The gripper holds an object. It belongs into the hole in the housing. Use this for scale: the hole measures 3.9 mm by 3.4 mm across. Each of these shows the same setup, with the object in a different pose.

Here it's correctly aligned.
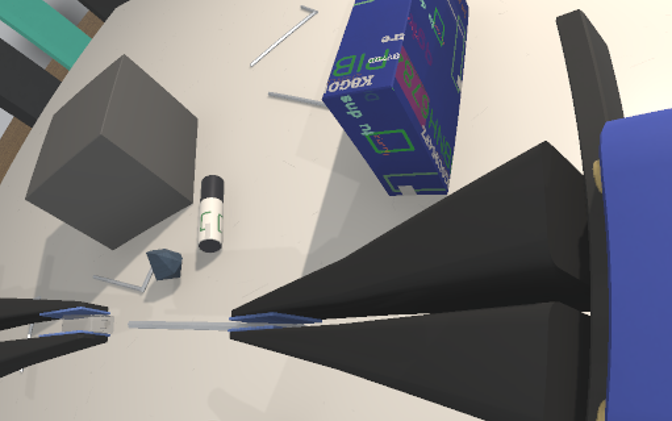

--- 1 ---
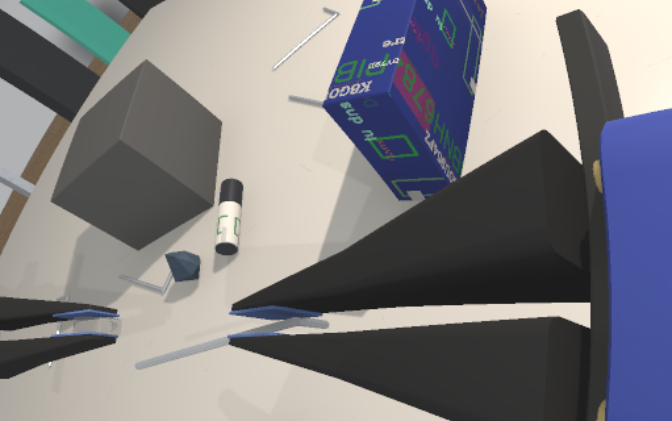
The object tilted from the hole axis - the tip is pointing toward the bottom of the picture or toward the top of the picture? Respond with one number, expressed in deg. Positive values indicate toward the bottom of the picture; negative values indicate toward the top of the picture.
16.6

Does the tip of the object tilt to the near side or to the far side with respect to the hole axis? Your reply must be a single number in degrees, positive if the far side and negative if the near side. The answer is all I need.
-0.6

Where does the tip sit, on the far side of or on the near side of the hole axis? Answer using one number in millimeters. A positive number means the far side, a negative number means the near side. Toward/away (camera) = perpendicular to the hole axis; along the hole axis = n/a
-3.2

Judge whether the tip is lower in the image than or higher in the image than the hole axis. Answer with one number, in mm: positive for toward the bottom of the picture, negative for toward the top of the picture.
14.8

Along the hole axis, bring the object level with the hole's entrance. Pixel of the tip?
[105, 362]

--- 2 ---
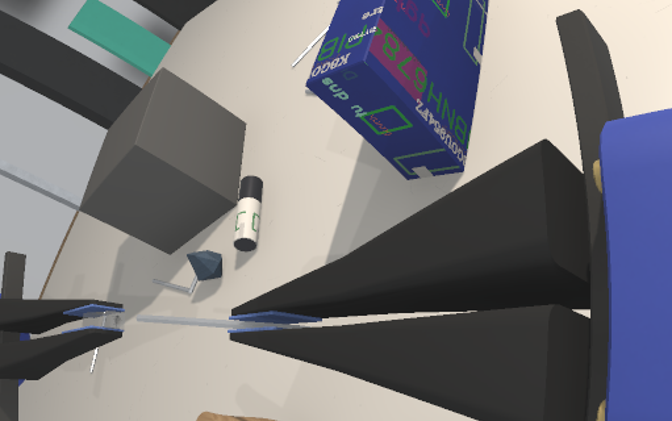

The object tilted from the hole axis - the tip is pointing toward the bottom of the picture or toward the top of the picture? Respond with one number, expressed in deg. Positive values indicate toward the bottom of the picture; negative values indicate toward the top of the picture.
-4.1

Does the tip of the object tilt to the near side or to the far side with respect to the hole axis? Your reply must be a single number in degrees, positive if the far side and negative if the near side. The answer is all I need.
-8.0

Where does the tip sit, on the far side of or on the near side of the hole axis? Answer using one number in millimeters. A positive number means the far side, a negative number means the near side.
-3.1

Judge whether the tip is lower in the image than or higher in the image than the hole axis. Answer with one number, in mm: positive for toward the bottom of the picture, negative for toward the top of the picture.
-0.4

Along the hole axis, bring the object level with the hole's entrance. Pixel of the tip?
[111, 319]

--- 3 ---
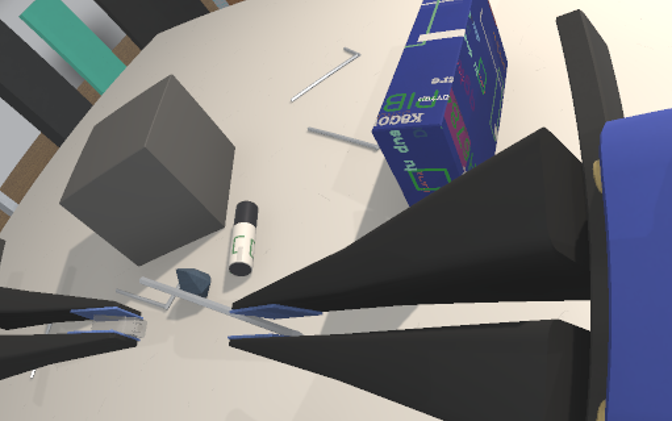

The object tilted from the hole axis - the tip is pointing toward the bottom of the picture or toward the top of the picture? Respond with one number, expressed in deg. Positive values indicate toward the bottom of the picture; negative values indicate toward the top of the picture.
-13.6

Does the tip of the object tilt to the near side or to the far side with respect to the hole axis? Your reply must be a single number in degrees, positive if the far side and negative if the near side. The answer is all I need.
3.3

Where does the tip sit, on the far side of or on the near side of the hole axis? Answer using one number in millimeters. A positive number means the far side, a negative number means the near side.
-3.1

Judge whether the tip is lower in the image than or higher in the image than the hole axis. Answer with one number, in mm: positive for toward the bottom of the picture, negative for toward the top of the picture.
-18.2

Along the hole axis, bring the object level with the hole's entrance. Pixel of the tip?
[137, 280]

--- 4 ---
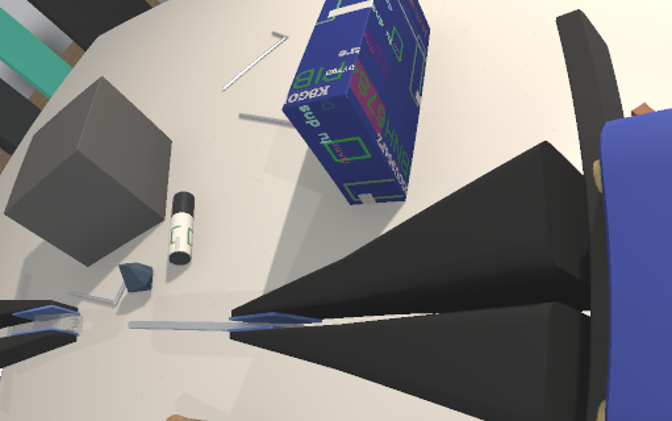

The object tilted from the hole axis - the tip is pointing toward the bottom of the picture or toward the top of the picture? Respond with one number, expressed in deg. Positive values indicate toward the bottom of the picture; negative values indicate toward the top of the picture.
-1.7

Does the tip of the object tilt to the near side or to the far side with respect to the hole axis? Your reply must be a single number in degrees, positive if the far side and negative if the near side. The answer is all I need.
2.4

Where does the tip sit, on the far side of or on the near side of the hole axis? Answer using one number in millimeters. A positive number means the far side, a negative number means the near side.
1.2

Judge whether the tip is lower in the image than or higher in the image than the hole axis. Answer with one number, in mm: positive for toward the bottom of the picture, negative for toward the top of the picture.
1.4

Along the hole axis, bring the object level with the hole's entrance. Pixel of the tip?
[79, 326]

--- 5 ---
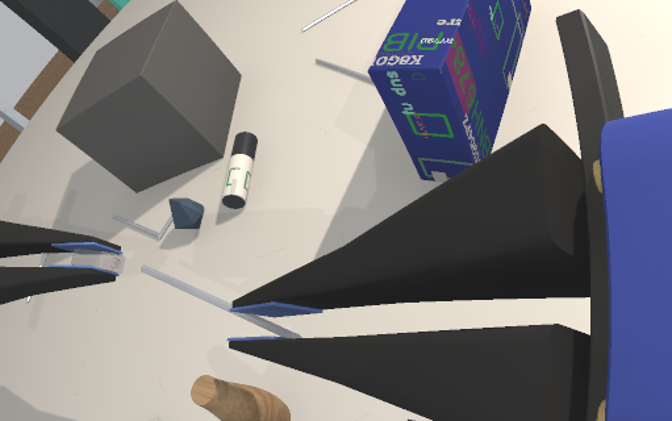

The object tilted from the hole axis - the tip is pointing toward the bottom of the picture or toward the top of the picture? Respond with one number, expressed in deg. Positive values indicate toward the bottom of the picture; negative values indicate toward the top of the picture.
-11.5

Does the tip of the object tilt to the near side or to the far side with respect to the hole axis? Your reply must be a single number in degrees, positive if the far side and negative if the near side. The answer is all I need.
1.5

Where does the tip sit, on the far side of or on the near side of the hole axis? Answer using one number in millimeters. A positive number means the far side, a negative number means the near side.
2.8

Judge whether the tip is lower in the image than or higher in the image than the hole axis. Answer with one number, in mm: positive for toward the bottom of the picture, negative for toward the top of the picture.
0.4

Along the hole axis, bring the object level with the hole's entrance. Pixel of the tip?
[122, 265]

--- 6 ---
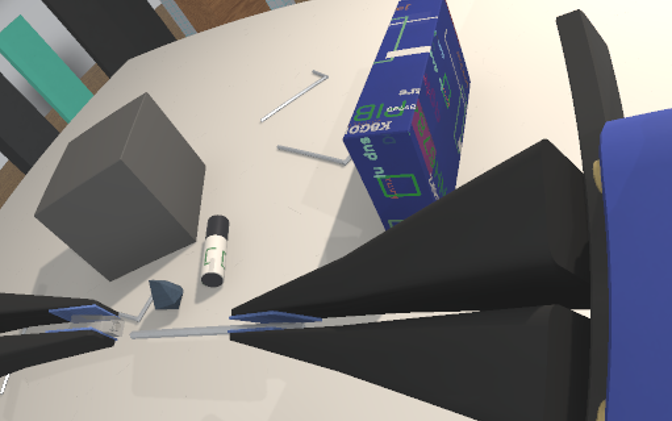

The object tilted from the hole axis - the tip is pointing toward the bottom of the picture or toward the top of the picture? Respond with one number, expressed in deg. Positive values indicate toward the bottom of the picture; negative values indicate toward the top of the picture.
4.7

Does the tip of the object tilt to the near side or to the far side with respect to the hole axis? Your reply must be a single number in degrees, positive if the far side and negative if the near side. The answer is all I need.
5.0

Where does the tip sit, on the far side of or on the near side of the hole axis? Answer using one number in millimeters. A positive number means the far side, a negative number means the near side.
-2.8

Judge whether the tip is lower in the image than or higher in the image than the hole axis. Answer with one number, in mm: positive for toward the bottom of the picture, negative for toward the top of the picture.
3.1

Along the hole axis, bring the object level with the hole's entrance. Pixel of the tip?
[113, 334]
